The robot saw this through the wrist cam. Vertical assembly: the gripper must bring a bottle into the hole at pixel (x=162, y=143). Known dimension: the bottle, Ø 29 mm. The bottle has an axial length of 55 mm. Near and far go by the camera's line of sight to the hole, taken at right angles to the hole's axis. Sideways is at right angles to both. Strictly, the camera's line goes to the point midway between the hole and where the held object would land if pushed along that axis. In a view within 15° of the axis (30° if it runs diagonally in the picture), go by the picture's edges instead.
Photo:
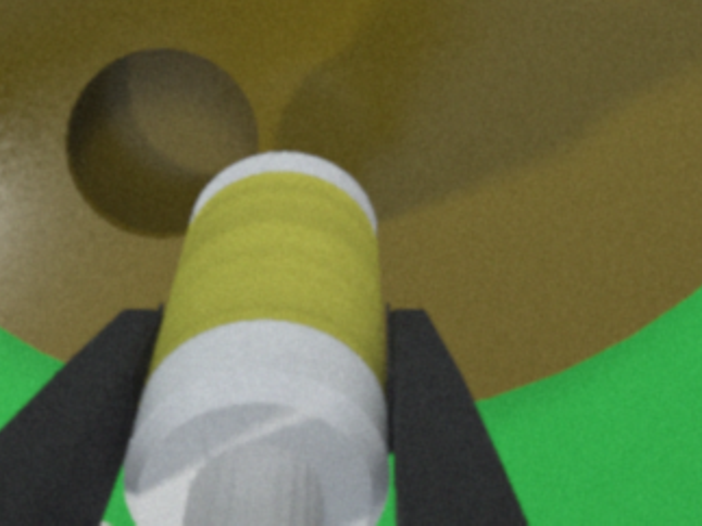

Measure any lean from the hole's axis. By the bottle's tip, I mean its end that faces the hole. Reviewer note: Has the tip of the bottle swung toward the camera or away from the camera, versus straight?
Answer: The tip has swung 10° toward the camera.
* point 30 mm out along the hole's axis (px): [111, 225]
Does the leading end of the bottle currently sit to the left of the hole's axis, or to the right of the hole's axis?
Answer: right
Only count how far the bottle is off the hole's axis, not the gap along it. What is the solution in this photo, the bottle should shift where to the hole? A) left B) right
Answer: A
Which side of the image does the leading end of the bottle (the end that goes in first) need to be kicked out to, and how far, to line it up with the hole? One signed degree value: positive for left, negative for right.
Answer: -5°
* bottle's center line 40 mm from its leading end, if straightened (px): [253, 402]
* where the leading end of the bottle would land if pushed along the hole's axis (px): [291, 185]
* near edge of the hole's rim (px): [196, 54]
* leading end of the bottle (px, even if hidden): [284, 227]
